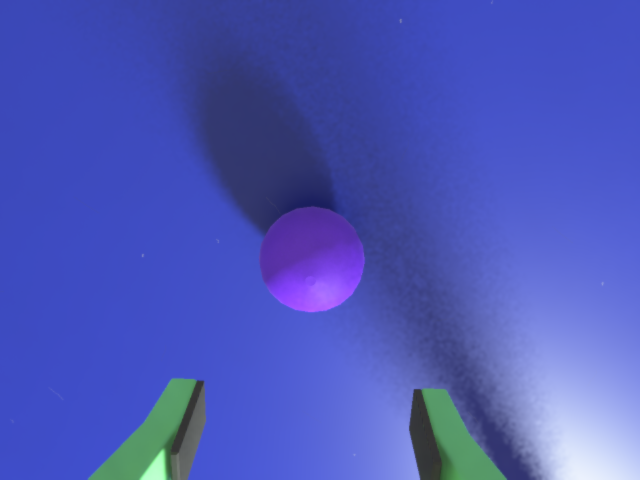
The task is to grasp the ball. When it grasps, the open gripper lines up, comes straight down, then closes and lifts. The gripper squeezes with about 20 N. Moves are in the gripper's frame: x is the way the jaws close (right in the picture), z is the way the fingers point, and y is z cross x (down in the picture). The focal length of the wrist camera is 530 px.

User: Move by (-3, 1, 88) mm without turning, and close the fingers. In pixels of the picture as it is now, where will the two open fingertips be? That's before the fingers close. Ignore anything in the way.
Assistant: (240, 282) and (375, 288)

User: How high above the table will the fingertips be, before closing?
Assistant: 49 mm

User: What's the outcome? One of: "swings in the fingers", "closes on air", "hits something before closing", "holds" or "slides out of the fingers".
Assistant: slides out of the fingers
